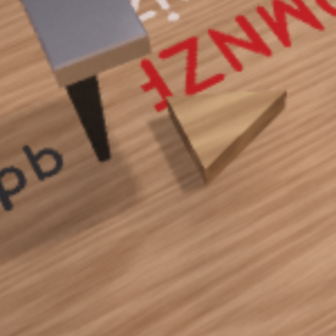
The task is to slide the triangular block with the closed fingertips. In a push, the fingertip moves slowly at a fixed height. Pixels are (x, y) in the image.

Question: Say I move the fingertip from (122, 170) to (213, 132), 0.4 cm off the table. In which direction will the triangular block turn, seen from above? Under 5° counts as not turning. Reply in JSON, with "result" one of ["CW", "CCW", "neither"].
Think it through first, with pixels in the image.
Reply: In the image, it goes mostly right.
The center of mass is at (220, 127).
The push's line passes through the center of mass.
Pushing right, through the center of mass, slides it with almost no turn.
Answer: {"result": "neither"}
